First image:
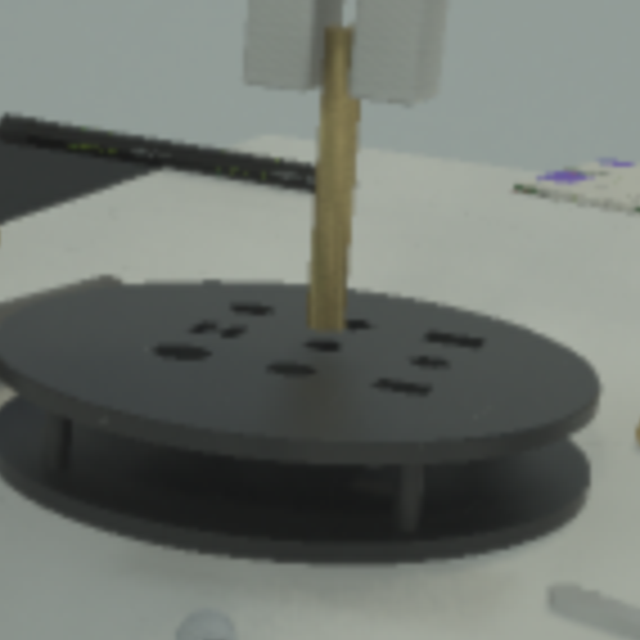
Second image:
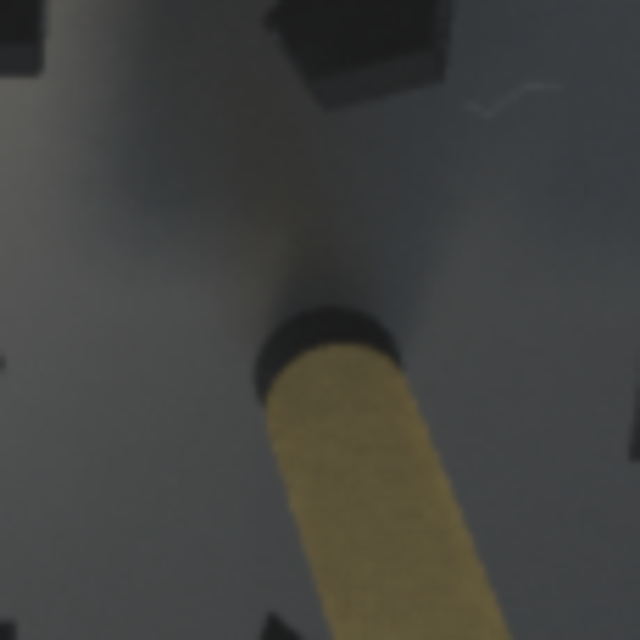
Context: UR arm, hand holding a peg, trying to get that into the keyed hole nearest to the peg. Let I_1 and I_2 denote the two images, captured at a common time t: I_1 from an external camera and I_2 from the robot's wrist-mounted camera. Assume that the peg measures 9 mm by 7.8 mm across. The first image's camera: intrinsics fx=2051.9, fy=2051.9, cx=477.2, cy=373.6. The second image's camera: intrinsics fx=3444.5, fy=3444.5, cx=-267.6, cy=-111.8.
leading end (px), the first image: (325, 326)
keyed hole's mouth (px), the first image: (323, 345)
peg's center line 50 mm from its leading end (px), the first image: (342, 75)
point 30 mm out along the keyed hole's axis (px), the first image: (335, 197)
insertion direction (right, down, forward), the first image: [-0.10, 0.96, 0.26]
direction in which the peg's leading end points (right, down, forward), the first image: [-0.09, 0.95, 0.29]
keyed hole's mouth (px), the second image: (327, 372)
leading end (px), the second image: (339, 410)
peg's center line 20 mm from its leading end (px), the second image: (411, 612)
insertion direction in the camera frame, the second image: [0.00, -0.37, 0.93]
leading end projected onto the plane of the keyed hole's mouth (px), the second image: (326, 371)
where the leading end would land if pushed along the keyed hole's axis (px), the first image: (323, 346)

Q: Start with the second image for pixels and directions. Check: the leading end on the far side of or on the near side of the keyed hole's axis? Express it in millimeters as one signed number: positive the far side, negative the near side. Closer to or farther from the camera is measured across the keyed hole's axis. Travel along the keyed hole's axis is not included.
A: 0

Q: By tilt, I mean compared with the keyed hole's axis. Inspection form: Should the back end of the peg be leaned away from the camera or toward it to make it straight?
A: The back end should be leaned 2.0° away from the camera.

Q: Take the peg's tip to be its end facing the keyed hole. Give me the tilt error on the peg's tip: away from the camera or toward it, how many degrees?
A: Away from the camera, 2.0°
